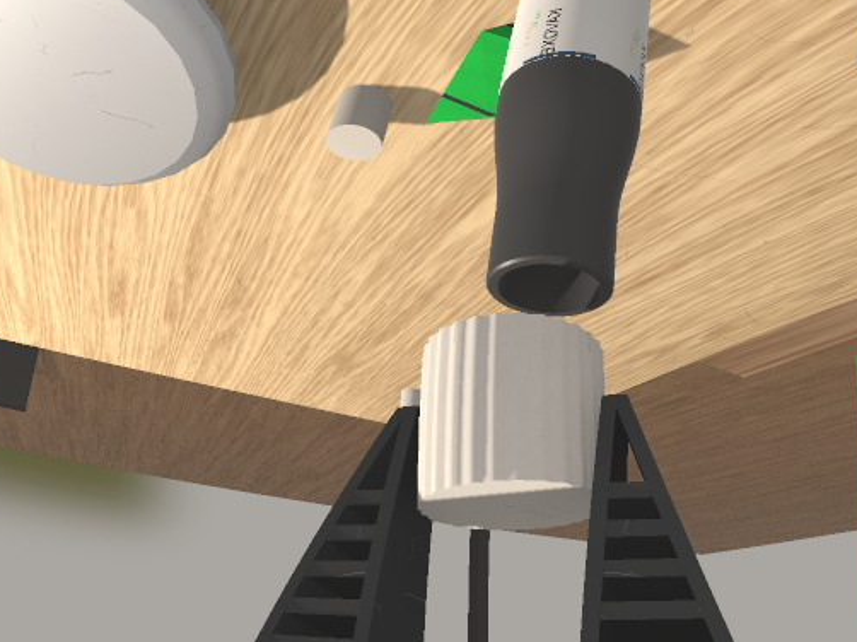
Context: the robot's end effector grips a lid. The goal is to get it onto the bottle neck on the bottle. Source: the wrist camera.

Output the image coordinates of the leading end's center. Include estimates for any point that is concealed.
[513, 356]
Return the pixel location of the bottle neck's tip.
[549, 290]
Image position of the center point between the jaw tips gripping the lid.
[515, 416]
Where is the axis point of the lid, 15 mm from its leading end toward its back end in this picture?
[512, 465]
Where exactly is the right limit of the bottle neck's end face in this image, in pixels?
[613, 295]
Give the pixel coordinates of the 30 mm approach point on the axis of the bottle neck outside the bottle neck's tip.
[537, 499]
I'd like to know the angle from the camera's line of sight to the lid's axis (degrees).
64.0
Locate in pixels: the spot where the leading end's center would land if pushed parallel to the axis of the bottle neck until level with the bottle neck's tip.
[520, 278]
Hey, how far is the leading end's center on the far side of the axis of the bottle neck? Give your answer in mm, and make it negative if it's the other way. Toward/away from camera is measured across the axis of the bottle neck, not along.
-2.9
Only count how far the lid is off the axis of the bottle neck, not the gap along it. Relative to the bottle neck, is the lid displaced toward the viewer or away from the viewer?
Toward the viewer
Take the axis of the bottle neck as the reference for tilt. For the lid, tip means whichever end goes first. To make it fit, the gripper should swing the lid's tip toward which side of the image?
Right
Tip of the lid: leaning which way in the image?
Left
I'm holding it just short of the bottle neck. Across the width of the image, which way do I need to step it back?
To the right.
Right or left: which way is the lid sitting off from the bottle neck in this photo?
left
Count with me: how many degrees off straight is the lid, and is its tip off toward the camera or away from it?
3.8 degrees, away from the camera.
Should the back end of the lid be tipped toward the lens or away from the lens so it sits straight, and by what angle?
Away from the lens, 3.8°
